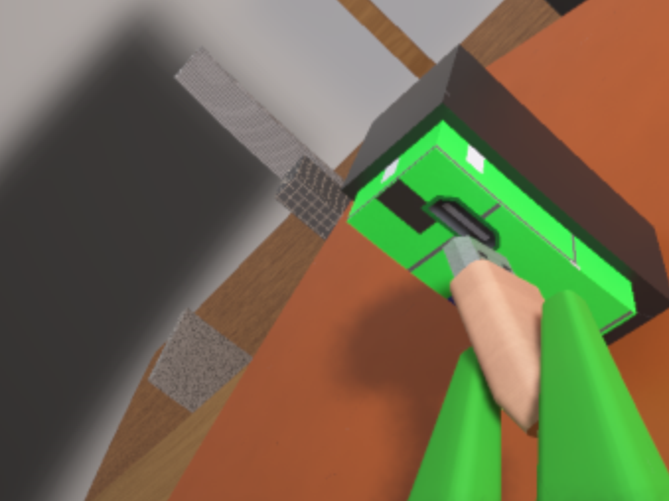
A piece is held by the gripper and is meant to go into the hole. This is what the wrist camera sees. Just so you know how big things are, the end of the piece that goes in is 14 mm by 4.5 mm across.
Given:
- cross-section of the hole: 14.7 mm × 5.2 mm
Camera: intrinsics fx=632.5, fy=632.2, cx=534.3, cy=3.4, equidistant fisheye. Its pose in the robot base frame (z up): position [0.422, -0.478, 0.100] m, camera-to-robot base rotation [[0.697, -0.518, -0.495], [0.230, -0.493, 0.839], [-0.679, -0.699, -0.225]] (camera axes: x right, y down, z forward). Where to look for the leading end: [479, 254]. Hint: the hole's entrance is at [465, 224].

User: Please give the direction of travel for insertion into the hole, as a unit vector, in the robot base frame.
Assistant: [-0.32, 0.95, 0.00]

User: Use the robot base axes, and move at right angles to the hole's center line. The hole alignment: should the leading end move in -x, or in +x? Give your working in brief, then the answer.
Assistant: Move right ≈ -3.0 mm, along [0.59, 0.20, -0.78]
Move away from the camera ≈ -0.4 mm, along [-0.74, -0.25, -0.63]
x: -3.0 × 0.59 + -0.4 × -0.74 = -1.5 mm
Final answer: -x

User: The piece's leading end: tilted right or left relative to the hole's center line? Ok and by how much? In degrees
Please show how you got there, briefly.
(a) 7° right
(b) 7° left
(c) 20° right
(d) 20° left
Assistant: Leading end at [479, 254]
20 mm back along its center line: [516, 334]
If it were straight, that would be at [470, 336]
The difference has a component of 46.2 px right
At about 6.56 px/mm, that's 46.2 / 6.56 = 7.0 mm
Its tail end leans asin(7.0 / 20) = 20° that way, so its leading end points left
Final answer: d

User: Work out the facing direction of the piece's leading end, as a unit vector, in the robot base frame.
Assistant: [-0.51, 0.81, 0.27]

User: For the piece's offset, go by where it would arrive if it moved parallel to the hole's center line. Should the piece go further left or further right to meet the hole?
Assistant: left

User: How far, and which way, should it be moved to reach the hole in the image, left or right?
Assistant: 3.0 mm left

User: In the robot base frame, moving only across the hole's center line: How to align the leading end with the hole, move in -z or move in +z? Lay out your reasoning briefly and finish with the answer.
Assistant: Move right ≈ -3.0 mm, along [0.59, 0.20, -0.78]
Move away from the camera ≈ -0.4 mm, along [-0.74, -0.25, -0.63]
z: -3.0 × -0.78 + -0.4 × -0.63 = 2.6 mm
Final answer: +z

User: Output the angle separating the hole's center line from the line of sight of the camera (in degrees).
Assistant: 38

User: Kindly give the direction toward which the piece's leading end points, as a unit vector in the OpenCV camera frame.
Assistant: [-0.35, -0.32, 0.88]

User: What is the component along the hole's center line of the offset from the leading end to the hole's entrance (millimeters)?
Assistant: 7.6

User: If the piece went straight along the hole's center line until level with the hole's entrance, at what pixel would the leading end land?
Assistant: [481, 228]
